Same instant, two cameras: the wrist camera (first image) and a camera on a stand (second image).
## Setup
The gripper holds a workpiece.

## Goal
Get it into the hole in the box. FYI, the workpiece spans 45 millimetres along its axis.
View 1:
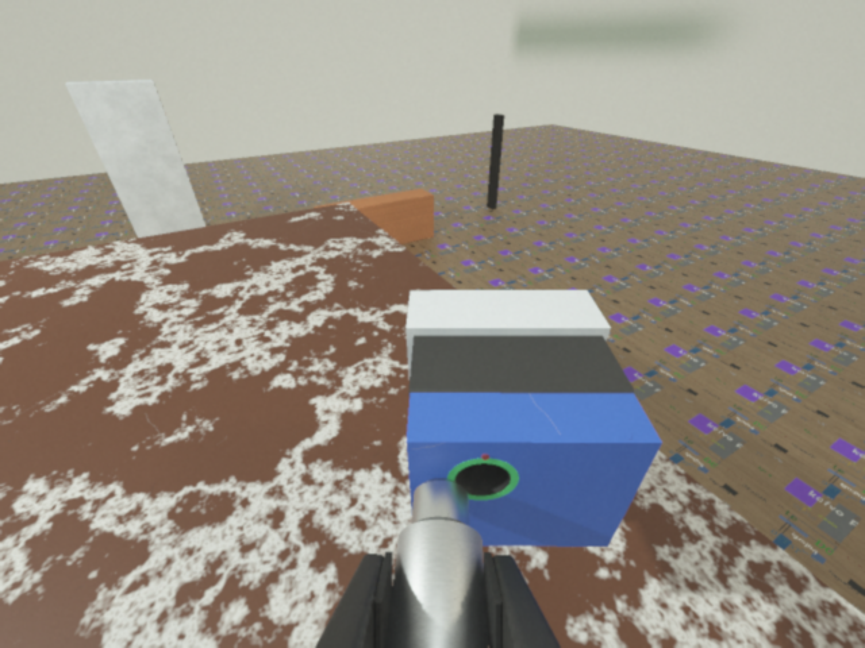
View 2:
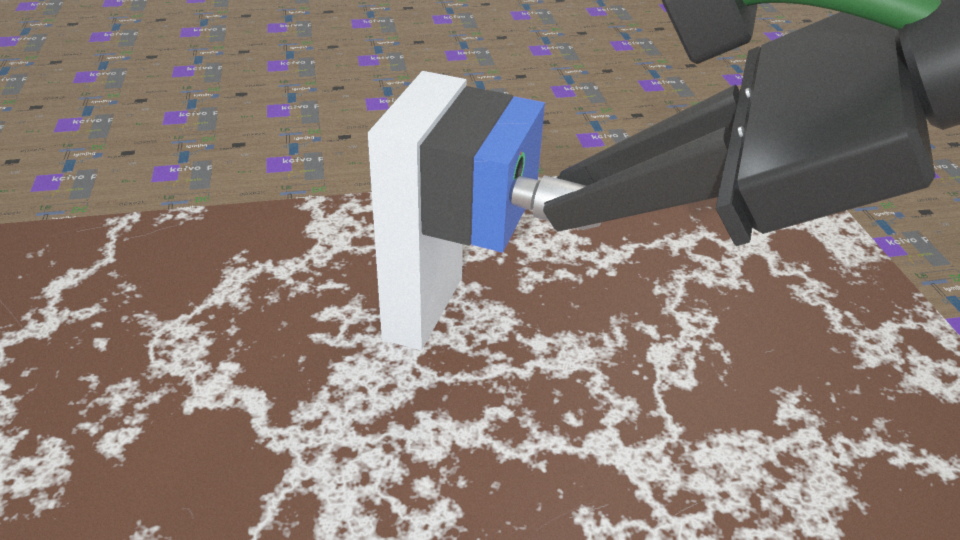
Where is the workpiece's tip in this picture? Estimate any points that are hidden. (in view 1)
(441, 488)
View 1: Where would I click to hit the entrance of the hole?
(482, 480)
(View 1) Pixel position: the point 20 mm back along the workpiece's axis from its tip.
(439, 567)
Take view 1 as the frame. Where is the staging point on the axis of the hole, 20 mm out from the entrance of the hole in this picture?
(490, 559)
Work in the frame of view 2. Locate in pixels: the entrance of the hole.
(518, 171)
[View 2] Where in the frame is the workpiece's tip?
(512, 189)
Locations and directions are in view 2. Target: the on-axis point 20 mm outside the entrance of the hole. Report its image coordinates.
(558, 179)
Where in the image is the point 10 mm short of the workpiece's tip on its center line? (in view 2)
(531, 194)
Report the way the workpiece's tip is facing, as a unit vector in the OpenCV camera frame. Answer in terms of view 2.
[-0.93, -0.26, 0.24]
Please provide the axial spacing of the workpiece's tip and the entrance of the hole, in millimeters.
0.3
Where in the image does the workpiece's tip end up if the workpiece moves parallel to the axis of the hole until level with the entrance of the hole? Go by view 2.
(511, 189)
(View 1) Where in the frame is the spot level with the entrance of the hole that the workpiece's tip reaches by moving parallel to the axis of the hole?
(441, 487)
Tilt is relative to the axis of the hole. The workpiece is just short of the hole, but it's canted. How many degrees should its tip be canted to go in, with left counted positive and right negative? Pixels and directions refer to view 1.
+2°
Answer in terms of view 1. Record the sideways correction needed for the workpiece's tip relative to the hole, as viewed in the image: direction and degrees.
Left, 2°
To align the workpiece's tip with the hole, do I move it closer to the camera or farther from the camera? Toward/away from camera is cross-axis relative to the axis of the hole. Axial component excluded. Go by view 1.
Closer
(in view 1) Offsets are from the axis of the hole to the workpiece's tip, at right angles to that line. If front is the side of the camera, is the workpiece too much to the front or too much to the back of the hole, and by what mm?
Too much to the back, 2.8 mm.
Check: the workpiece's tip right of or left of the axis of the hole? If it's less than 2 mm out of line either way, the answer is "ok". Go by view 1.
Left
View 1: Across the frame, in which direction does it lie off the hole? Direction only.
left
